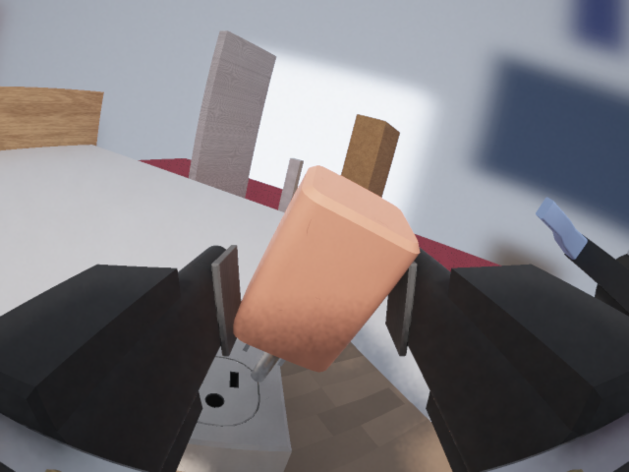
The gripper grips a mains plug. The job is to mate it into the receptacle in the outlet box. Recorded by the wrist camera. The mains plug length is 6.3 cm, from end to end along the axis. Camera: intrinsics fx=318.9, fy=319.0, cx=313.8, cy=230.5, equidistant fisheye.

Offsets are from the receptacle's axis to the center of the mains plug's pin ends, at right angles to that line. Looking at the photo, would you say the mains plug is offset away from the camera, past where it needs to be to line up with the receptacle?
Yes
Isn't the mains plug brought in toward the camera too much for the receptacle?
No
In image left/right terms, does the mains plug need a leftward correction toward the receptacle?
Yes
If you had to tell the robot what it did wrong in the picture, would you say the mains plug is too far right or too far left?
I'd say it's too far right.
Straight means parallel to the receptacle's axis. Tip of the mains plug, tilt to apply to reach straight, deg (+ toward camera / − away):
8°
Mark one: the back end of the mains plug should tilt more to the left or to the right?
left
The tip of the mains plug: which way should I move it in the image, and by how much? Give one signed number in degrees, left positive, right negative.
-13°
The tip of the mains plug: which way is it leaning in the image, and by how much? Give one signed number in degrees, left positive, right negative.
13°
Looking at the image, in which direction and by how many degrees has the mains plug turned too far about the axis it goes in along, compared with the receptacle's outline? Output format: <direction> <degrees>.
clockwise 11
